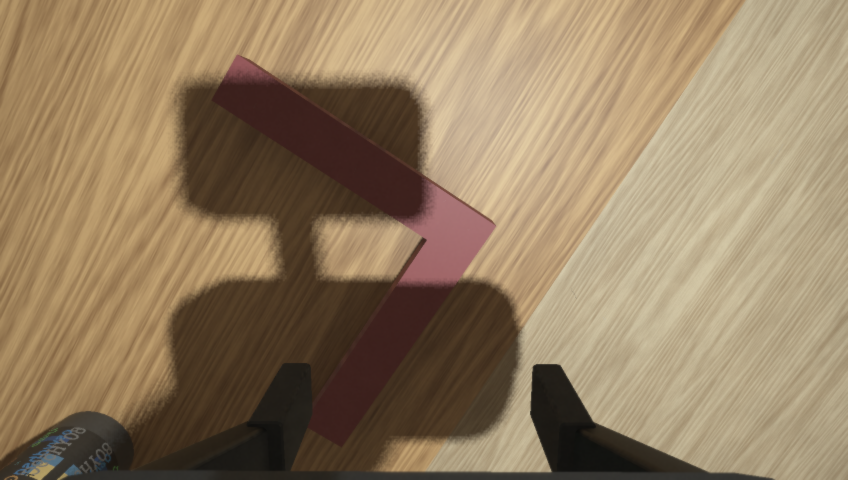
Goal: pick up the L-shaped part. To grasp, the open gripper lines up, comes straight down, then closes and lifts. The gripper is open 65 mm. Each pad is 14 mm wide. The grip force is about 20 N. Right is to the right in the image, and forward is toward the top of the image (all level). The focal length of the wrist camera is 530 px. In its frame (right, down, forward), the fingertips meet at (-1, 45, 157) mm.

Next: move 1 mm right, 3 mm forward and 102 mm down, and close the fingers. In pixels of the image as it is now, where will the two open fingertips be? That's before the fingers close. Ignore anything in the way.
(357, 282) and (491, 283)

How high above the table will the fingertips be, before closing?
11 mm

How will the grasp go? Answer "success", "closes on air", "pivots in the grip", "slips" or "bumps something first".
success

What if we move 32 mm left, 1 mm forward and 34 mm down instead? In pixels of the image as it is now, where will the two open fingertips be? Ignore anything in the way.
(242, 342) and (423, 342)

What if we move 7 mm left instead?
(287, 389) and (506, 390)

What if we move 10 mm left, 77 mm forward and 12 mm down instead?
(273, 123) and (498, 125)

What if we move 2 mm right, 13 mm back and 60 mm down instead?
(348, 349) and (505, 349)

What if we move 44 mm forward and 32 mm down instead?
(326, 225) and (517, 226)

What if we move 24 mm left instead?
(232, 389) and (451, 390)
